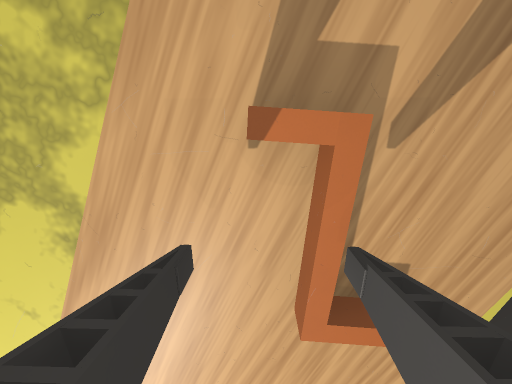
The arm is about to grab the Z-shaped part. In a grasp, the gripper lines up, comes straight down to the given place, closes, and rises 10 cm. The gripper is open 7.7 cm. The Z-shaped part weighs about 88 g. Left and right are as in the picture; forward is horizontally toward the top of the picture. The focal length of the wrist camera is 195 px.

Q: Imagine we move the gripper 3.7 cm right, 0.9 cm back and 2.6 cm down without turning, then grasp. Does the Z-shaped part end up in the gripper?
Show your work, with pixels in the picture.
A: Open fingertips: (264, 245) and (385, 246)
Their height above the table: 1.7 cm
Way in: clear.
The fingers overlap it by 0.9 cm from their tips.
Width at the pads: 1.6 cm
Once gripped, the pads press on it head-on.
Weight: about 88 g
Center of mass: (323, 237), 0.4 cm horizontally from the middle of where it's gripped
The pads can hold that.
Answer: Yes.

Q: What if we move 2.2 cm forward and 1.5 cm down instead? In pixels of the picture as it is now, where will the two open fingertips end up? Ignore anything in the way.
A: (198, 205) and (339, 206)

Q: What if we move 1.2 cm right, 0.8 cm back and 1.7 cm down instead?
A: (222, 252) and (352, 253)

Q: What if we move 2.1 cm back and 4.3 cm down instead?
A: (214, 246) and (317, 247)

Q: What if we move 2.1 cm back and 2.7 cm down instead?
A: (208, 259) and (324, 261)

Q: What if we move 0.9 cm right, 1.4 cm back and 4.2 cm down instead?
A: (225, 239) and (330, 240)

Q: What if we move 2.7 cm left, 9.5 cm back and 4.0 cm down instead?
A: (187, 324) and (278, 326)
